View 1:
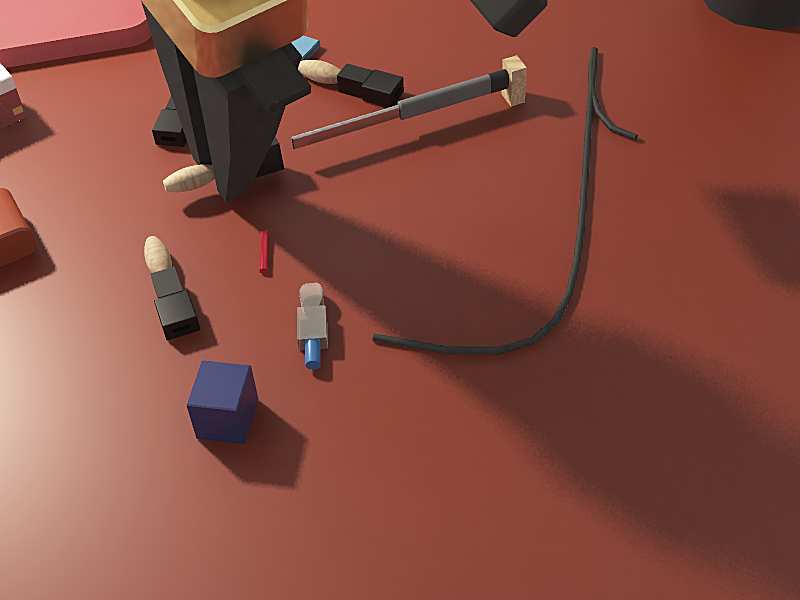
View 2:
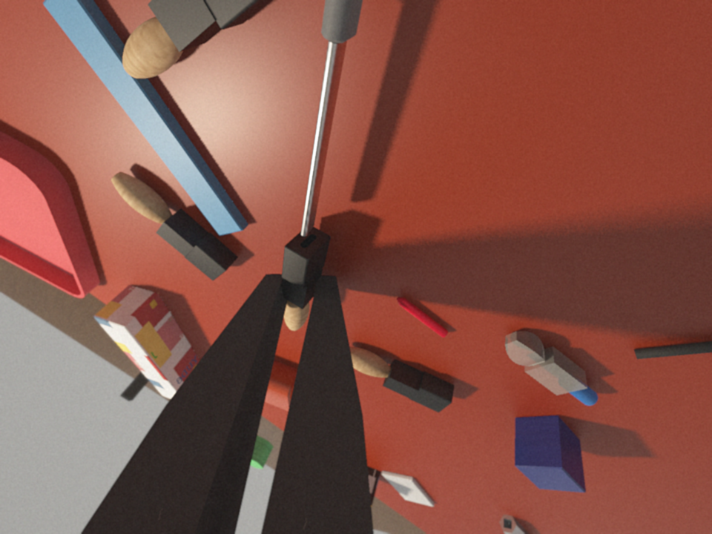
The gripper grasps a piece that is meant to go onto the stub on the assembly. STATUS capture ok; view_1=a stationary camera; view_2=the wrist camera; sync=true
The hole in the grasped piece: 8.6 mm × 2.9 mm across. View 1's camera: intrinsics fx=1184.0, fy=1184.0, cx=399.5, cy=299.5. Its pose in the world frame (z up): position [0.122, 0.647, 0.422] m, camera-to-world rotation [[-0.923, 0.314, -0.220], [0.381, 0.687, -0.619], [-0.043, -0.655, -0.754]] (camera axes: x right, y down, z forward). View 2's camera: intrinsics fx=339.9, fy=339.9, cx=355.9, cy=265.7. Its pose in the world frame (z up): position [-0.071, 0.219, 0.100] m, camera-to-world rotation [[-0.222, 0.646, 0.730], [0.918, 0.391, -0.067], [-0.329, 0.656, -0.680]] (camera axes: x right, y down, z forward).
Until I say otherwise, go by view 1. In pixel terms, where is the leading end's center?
(279, 151)

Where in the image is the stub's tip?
(292, 143)

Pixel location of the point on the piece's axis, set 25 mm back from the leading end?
(233, 165)

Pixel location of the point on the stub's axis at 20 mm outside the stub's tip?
(255, 154)

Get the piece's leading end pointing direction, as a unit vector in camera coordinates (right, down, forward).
[0.92, -0.31, 0.22]

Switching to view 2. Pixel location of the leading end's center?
(308, 240)

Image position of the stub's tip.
(307, 230)

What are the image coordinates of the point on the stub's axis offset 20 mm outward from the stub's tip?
(301, 266)

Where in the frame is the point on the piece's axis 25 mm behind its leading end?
(301, 281)

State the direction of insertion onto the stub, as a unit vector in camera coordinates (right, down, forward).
[0.22, -0.65, -0.73]

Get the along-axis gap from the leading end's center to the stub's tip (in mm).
7.5

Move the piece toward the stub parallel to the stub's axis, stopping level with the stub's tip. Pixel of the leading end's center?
(311, 226)

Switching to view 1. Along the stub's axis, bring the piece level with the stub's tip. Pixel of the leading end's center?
(292, 147)

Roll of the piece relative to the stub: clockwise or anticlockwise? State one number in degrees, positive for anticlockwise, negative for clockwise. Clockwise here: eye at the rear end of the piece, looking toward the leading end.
9.1

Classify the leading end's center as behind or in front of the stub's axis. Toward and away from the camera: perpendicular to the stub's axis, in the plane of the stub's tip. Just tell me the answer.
Behind

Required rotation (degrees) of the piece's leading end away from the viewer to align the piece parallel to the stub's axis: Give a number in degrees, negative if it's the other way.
0.0

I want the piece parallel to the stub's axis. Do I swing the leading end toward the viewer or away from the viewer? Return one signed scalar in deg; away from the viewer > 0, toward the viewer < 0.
0.0

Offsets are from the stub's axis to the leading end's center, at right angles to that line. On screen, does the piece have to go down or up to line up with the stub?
Up

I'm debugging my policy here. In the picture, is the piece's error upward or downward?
Downward

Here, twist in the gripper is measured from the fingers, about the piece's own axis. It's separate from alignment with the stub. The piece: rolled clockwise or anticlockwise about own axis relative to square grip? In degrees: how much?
25.5° anticlockwise

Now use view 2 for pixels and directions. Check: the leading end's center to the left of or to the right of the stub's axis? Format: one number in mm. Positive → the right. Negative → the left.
1.1
